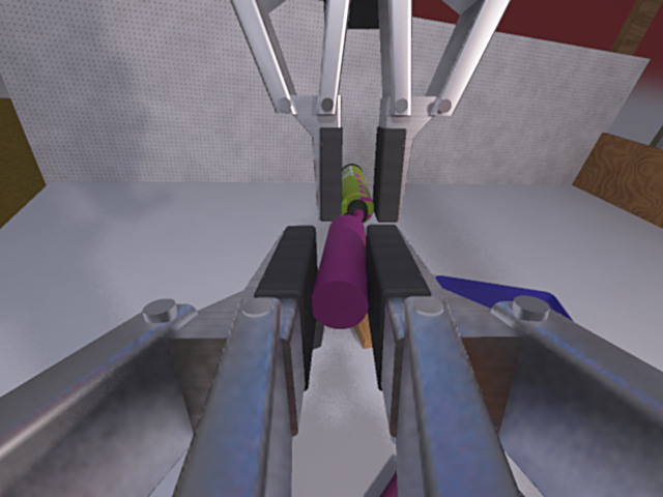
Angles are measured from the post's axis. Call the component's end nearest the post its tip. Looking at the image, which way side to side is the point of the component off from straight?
Right

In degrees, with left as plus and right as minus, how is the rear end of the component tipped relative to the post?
+3°

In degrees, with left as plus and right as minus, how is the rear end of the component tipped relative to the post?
+3°

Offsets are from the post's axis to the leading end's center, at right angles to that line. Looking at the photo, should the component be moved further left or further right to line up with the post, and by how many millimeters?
Further right, 5.2 mm

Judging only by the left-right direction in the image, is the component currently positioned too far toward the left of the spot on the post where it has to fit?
Yes
